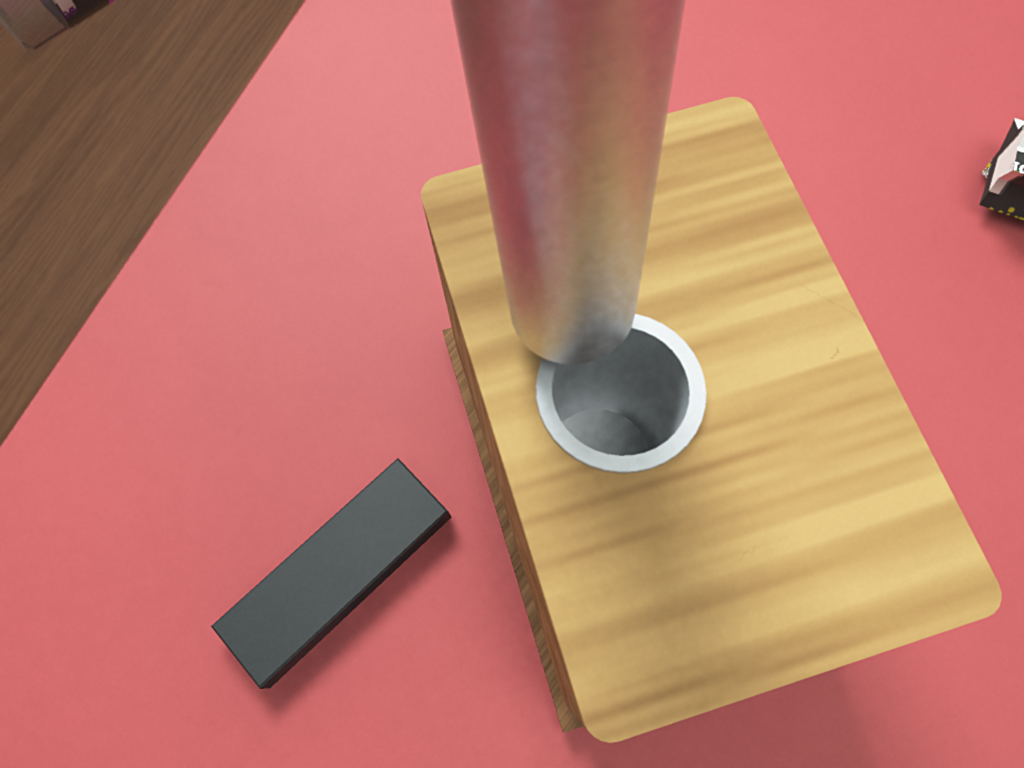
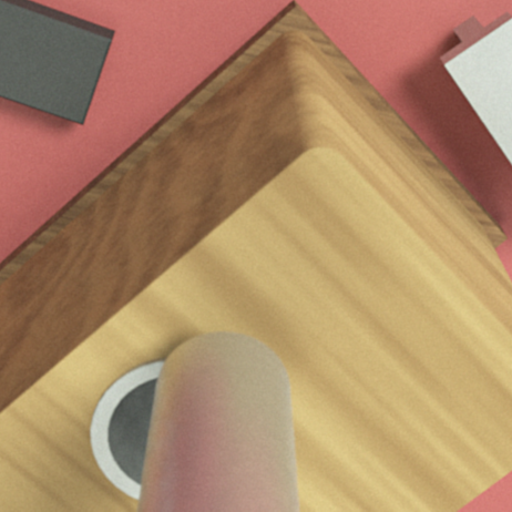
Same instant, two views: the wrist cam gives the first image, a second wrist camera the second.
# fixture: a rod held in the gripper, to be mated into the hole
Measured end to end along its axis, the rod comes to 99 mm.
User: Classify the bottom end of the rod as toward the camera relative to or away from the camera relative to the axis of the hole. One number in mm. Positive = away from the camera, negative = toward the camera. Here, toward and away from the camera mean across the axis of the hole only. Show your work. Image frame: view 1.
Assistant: View 1: tip at (572, 310), hole at (620, 389)
View 2: tip at (223, 387), hole at (178, 436)
Let g be the gap along the axis, d the offset away from view 1's camera, and s the offset to the right in view 1
s ≈ -10.9 mm
In view 1 it looks 10.6 mm out along the axis: 0.36 g + 0.93 d + 0.11 s = 10.6
In view 2 it looks -8.0 mm out along the axis: 0.56 g - 0.24 d + 0.79 s = -8.0
Solving: g = 5.6 mm, d = 10.5 mm
=> +10.5

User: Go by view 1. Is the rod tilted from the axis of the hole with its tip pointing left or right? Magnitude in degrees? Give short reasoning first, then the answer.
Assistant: Tip at (572, 310)
50 mm back along its center line: (569, 115)
If it were straight, that would be at (594, 116)
The difference has a component of 24.7 px left
At about 8.87 px/mm, that's 24.7 / 8.87 = 2.8 mm
Its back end leans asin(2.8 / 50) = 3° that way, so its tip points right
=> right, 3 deg
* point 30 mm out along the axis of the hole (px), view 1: (644, 315)
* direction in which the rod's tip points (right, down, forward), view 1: [0.08, 0.35, 0.93]
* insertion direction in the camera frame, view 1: [0.02, 0.35, 0.94]
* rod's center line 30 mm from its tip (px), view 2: (219, 493)
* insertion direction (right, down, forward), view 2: [-0.06, -0.37, 0.93]
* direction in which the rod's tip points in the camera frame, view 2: [-0.04, -0.32, 0.95]
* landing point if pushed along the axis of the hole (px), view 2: (223, 369)
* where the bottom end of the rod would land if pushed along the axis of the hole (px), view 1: (570, 324)
